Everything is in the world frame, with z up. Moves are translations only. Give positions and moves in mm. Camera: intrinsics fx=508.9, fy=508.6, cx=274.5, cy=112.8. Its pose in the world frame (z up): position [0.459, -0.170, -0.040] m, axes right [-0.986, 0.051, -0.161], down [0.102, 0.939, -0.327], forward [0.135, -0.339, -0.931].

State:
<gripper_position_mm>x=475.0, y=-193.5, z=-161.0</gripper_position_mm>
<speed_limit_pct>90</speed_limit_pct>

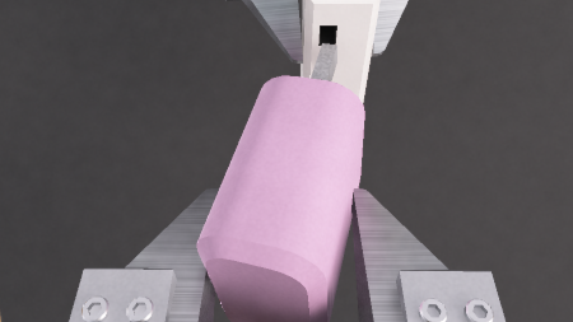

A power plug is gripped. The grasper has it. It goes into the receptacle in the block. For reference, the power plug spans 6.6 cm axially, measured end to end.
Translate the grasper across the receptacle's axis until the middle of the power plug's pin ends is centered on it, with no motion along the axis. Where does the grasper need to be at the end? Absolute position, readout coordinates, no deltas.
x=476.0, y=-194.6, z=-158.3

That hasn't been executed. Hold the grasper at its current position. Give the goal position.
x=475.0, y=-193.5, z=-161.0
